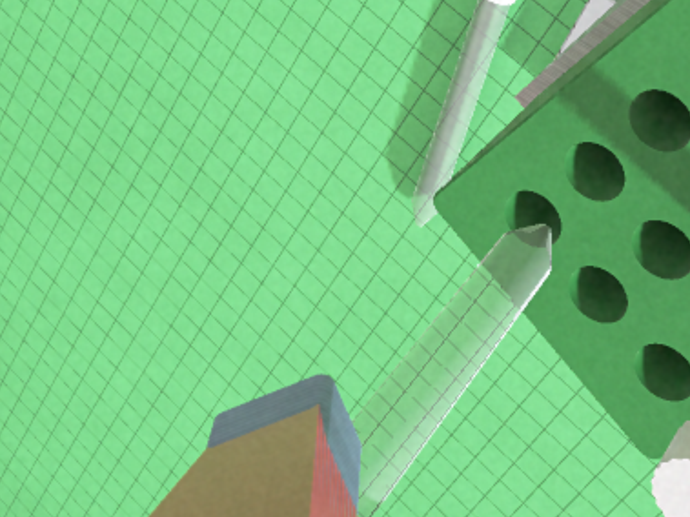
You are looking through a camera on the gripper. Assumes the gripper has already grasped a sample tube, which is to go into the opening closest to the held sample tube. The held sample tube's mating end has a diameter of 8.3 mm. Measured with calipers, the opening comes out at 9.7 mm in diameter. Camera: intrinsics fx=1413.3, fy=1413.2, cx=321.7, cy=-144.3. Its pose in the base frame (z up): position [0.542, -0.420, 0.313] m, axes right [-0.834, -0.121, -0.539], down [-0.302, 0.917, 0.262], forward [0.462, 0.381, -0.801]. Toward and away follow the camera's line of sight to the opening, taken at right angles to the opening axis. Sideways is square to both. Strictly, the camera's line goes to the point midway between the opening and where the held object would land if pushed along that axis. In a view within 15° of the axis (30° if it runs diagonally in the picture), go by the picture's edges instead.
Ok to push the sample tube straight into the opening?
No. Swing the sample tube's tail end 2° left, pivoting on its tip. Shift the sample tube 5.1 mm to the near side. Then push it straight in.
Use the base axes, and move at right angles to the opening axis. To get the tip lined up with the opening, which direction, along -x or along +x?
-x
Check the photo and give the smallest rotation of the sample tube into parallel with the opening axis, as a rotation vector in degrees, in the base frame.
[1, 2, 0]
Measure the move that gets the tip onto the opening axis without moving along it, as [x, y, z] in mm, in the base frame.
[-1.9, -4.7, 0.0]
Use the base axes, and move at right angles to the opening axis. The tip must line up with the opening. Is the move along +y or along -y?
-y
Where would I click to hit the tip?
(544, 230)
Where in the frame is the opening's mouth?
(594, 171)
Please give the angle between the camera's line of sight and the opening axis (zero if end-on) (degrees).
36°
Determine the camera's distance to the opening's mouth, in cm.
22.2 cm
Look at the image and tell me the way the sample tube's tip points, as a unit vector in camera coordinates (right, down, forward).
[0.51, -0.29, 0.81]
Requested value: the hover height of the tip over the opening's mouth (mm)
12.0 mm
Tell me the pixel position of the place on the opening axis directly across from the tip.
(562, 208)
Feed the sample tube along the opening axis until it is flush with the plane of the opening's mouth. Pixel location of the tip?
(577, 192)
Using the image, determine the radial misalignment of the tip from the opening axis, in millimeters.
5.1 mm
